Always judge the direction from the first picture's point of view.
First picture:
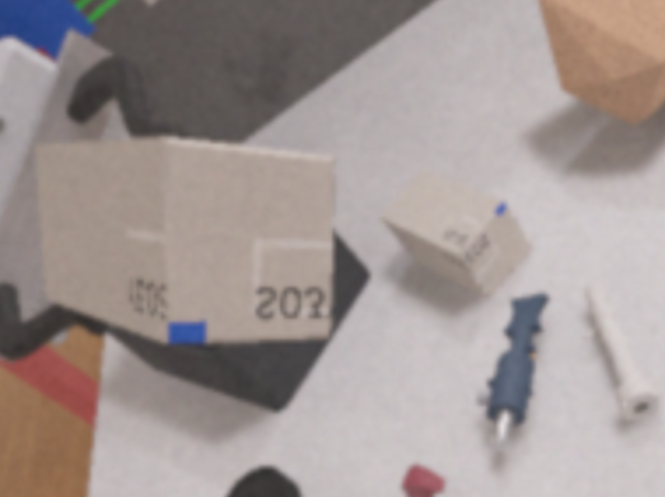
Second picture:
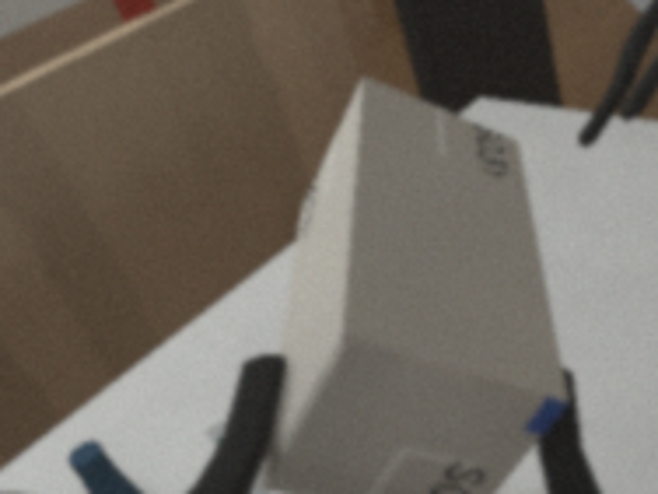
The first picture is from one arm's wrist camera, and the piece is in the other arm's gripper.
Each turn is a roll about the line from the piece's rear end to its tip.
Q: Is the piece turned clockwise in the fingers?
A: No

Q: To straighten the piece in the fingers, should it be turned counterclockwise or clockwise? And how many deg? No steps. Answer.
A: Clockwise, 24°
